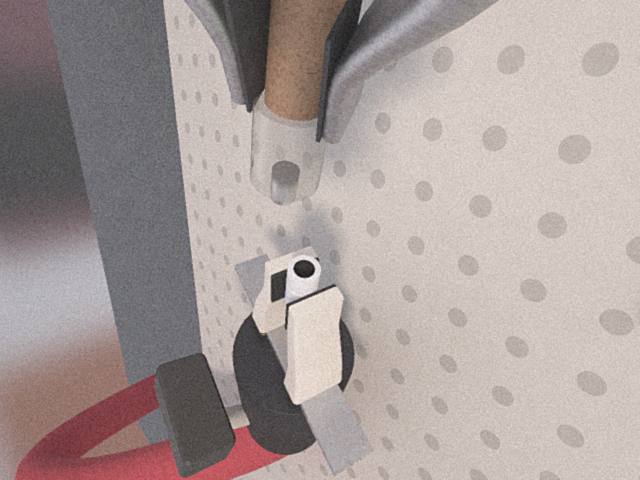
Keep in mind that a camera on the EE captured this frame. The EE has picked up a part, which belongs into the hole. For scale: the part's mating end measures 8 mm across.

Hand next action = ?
Tilt the part's tail end 3° left and 2° towards the camera, pivoting on its leading end. Shift the part 9.7 mm right and 1.6 mm towards the camera. Then guide it straight in.
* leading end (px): [282, 196]
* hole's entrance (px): [304, 268]
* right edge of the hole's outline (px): [315, 269]
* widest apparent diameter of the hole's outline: 22 px
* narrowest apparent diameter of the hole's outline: 19 px
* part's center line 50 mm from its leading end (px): [304, 27]
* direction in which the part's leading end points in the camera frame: [-0.17, 0.62, 0.76]
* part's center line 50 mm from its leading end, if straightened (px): [290, 29]
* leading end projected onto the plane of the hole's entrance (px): [279, 263]
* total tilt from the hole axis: 4°
